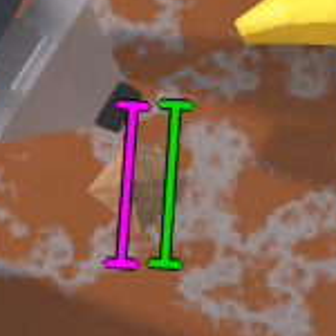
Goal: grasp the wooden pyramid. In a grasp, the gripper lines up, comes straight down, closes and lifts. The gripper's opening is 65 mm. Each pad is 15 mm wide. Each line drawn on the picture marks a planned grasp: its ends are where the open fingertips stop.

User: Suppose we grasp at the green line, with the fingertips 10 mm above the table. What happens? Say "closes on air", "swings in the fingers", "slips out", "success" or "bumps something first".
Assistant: slips out
